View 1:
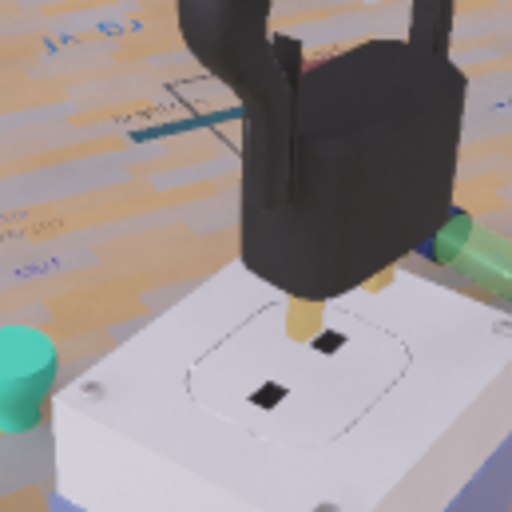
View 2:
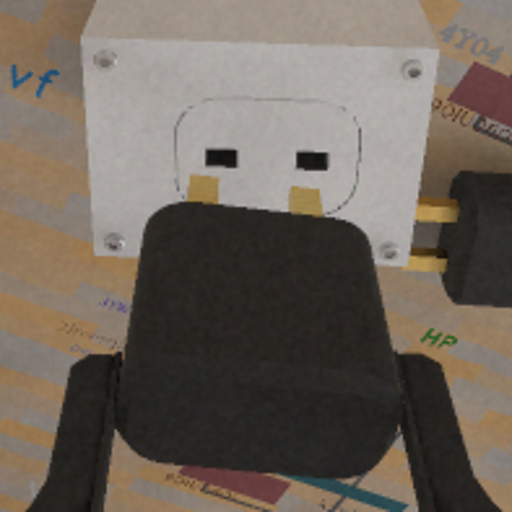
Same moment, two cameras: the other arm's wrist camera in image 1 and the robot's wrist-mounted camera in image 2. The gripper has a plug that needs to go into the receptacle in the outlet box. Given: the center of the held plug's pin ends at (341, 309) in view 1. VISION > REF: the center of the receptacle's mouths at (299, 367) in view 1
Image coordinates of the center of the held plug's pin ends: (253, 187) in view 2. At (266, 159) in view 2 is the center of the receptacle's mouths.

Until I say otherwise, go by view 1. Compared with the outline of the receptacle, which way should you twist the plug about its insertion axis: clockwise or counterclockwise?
Twist it counterclockwise.
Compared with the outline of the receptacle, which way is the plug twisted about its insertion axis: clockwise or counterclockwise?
It's twisted clockwise.
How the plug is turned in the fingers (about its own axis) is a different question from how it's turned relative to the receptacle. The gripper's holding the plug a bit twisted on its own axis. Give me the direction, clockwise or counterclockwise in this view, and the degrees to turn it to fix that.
Counterclockwise, 7°
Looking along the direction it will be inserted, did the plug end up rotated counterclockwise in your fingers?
No
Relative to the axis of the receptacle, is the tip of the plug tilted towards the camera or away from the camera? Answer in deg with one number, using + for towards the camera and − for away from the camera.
-1
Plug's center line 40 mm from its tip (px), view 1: (355, 131)
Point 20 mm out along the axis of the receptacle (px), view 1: (306, 288)
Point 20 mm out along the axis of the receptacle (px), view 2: (268, 225)
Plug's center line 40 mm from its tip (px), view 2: (257, 370)
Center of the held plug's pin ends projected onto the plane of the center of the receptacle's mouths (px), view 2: (253, 138)
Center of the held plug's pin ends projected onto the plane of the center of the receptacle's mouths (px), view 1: (335, 371)
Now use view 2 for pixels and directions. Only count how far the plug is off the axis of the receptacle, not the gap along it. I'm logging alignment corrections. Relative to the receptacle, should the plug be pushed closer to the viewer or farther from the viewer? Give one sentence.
It should be pushed farther from the viewer.
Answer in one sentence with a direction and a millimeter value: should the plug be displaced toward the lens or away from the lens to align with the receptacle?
It should be displaced 6.5 mm away from the lens.
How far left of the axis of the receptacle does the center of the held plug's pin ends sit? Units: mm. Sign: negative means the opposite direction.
3.1
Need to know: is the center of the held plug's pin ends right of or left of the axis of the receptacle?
Left
